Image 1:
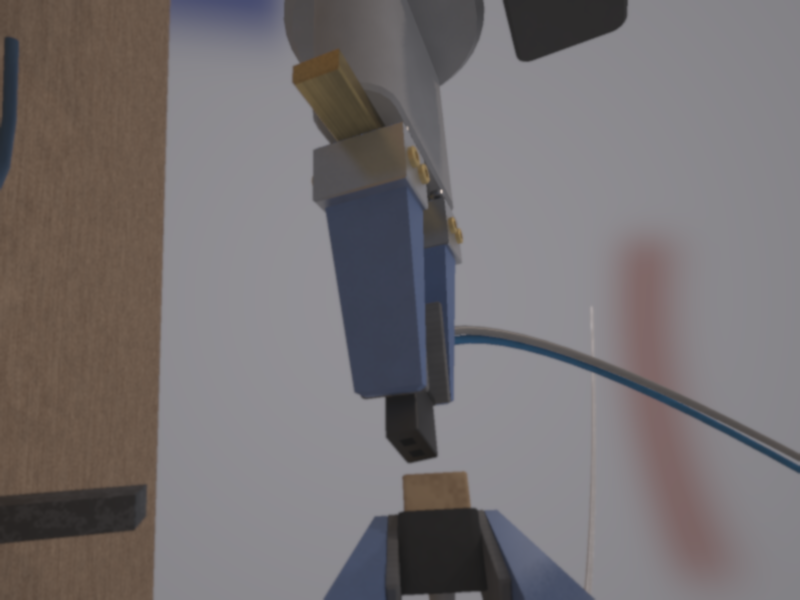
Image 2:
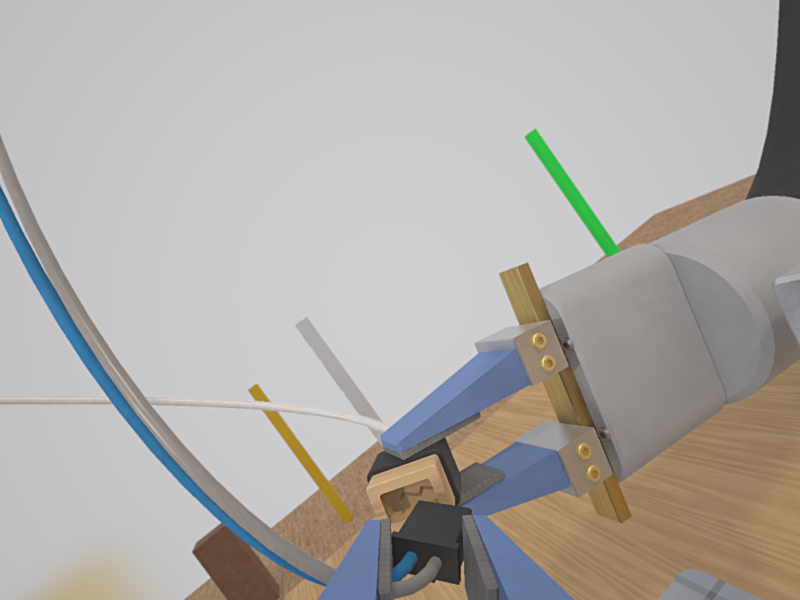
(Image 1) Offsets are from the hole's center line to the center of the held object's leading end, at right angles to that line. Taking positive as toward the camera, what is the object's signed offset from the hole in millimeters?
+9.4 mm

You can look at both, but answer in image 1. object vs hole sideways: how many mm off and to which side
4.4 mm, left

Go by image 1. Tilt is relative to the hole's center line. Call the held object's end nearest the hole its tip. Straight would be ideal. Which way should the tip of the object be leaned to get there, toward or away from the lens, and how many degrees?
Away from the lens, 15°

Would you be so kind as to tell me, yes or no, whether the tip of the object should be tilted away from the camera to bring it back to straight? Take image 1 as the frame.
Yes
